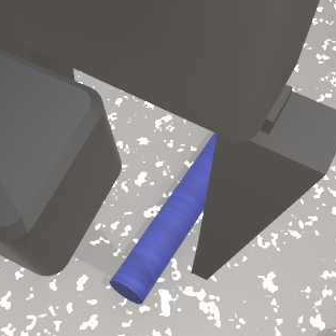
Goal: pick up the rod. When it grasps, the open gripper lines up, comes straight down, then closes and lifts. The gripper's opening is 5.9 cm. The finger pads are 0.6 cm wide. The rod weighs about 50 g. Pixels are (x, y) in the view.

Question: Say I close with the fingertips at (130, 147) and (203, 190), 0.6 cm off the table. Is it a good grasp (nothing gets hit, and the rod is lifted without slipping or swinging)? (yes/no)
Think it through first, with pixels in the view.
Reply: Way in: a finger hits the rod at (204, 181).
Answer: no
